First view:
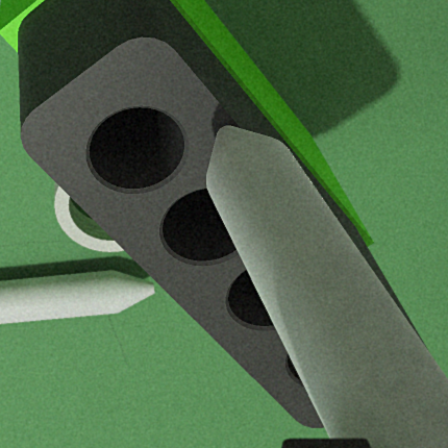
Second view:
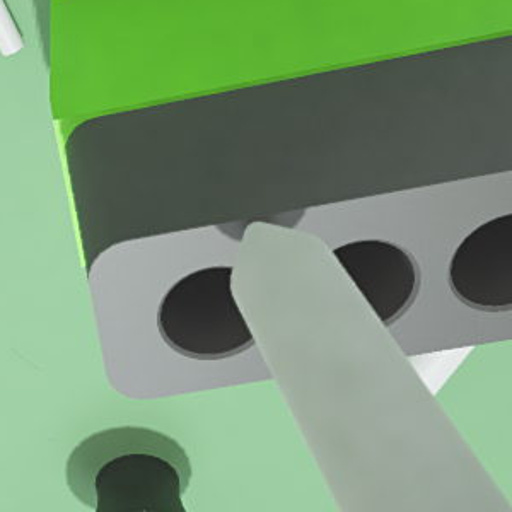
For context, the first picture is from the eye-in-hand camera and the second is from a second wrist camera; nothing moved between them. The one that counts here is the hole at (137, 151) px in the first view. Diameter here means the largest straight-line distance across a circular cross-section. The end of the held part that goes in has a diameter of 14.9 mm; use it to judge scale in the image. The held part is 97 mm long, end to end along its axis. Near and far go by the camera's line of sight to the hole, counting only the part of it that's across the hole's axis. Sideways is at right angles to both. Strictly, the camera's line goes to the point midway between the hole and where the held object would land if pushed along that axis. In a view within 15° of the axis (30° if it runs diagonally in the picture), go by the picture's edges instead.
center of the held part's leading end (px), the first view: [226, 134]
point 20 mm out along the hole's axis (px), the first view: [153, 214]
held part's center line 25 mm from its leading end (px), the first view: [273, 213]
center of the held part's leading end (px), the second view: [256, 232]
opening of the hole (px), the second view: [215, 314]
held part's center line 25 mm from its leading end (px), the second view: [309, 321]
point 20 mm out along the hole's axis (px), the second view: [244, 396]
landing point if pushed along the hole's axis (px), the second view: [256, 231]
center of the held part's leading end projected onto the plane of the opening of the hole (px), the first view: [226, 133]

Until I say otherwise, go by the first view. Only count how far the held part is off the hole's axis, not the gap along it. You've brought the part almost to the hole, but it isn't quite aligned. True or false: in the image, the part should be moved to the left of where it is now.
True

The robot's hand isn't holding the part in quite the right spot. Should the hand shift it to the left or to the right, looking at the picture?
It should shift it to the left.

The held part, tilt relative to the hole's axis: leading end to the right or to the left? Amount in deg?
4° left
